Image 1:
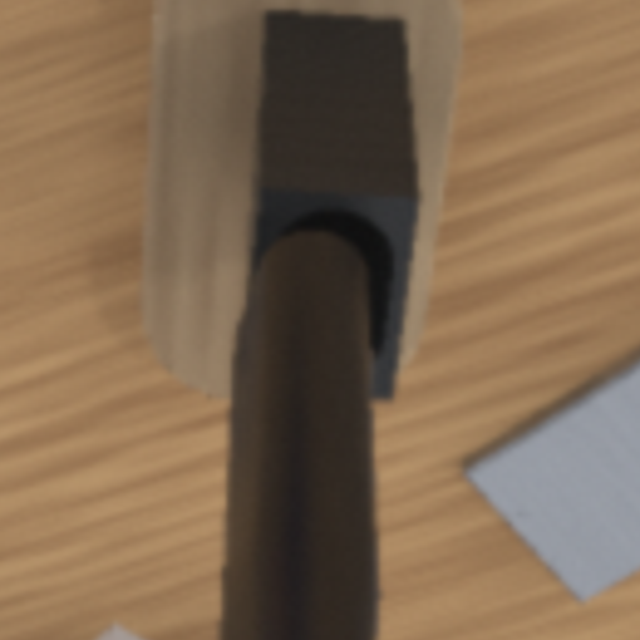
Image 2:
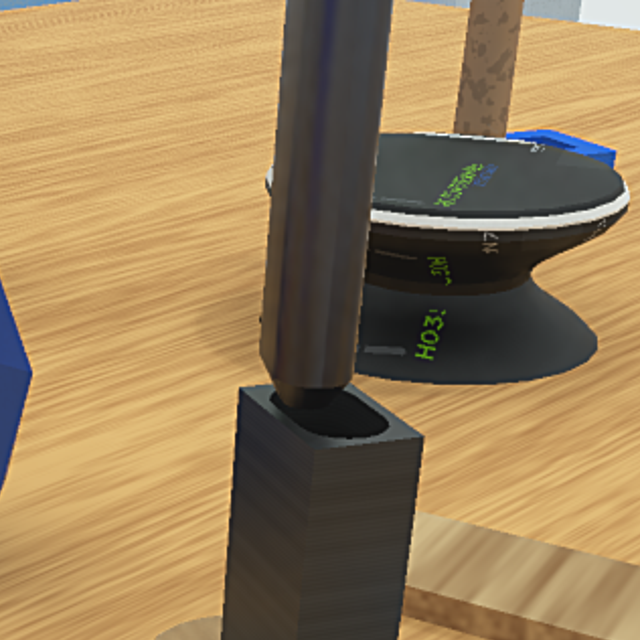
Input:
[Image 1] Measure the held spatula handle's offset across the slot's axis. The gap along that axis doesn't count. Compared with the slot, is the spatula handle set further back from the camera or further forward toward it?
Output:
Further forward

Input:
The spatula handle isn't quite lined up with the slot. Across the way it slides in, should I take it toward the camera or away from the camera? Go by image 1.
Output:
away

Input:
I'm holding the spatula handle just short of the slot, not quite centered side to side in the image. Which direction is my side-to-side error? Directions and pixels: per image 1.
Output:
Leftward.

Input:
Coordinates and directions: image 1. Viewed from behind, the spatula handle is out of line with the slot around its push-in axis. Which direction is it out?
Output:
Clockwise
